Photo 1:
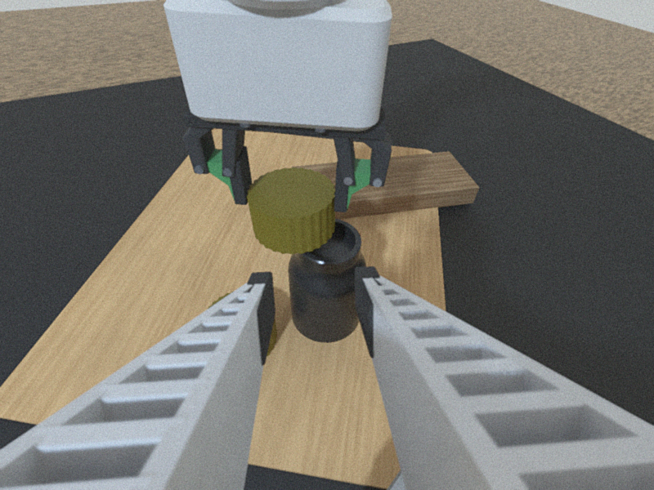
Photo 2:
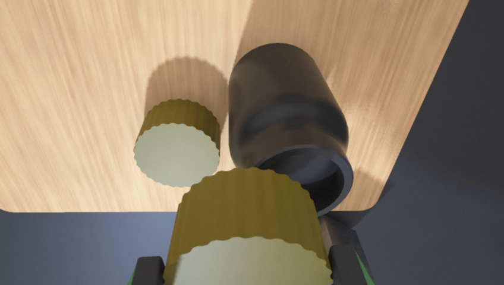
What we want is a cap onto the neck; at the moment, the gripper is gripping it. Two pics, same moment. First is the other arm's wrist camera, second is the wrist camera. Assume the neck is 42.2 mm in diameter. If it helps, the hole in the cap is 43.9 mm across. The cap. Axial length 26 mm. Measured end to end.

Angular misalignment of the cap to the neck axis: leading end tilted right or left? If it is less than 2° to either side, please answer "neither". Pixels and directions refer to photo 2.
neither

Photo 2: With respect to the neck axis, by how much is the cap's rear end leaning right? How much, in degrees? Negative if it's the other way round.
-1

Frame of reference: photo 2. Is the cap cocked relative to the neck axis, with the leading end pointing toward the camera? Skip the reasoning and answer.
no

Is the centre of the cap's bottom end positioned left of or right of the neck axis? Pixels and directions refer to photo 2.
left
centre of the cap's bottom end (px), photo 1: [294, 225]
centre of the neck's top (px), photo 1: [328, 238]
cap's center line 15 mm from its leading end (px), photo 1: [292, 206]
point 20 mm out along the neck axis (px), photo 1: [329, 214]
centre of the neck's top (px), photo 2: [299, 188]
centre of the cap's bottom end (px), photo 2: [246, 218]
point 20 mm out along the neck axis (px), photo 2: [310, 232]
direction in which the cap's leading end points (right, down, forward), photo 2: [-0.02, -0.59, 0.81]
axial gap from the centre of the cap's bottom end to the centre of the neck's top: 11.1 mm
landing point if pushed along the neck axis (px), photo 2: [245, 195]
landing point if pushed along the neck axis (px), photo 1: [295, 238]
